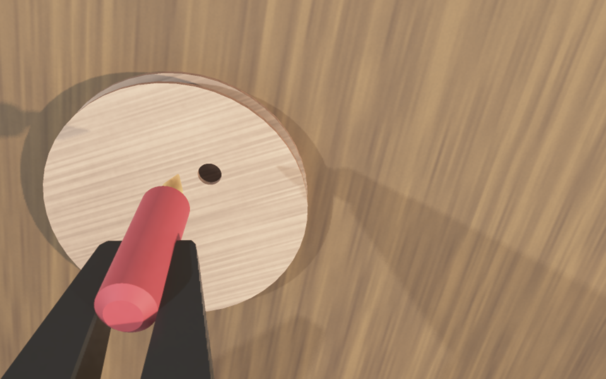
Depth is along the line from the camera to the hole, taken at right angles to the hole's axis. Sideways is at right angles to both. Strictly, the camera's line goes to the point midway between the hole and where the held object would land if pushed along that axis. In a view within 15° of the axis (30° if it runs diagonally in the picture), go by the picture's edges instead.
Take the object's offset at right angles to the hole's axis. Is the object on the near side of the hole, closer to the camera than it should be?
Yes
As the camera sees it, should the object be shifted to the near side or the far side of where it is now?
the far side
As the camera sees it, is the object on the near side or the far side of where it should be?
the near side
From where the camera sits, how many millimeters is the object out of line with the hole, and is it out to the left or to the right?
7.9 mm, to the left
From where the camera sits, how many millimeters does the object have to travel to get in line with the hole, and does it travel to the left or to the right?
7.9 mm, to the right
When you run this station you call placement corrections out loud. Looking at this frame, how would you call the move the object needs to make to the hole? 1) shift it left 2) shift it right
2
